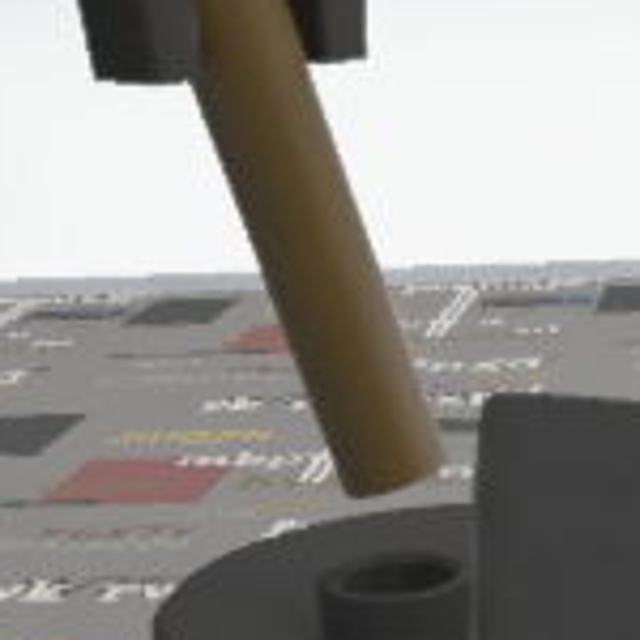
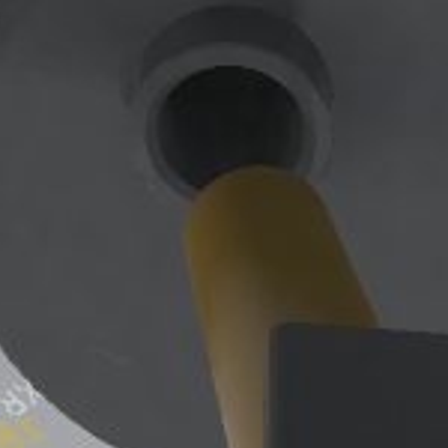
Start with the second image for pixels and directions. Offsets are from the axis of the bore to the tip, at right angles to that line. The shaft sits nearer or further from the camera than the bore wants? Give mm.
Further, 4.4 mm.

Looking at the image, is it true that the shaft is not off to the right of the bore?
No

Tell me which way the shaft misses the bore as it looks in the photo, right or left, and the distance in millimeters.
Right, 3.7 millimeters

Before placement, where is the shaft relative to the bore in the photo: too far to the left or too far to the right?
It's too far to the right.

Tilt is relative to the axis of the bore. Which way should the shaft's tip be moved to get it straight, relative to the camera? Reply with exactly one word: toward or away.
toward

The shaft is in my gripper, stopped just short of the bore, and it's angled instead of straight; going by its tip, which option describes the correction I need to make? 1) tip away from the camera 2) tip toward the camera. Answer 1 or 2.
2

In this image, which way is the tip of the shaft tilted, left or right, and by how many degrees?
Left, 7.5 degrees

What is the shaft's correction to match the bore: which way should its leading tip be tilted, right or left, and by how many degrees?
Right, 7.5 degrees

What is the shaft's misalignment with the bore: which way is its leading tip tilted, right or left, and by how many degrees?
Left, 7.5 degrees
